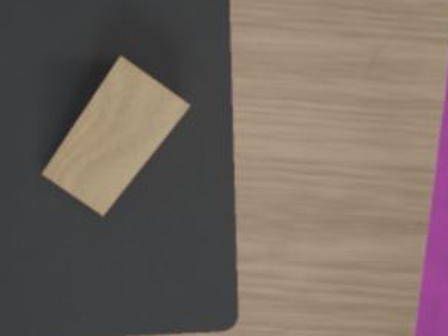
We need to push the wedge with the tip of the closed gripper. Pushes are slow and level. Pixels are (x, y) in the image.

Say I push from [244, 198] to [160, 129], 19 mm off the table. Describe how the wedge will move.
It slides, and turns counterclockwise by about 15° (seen from above).
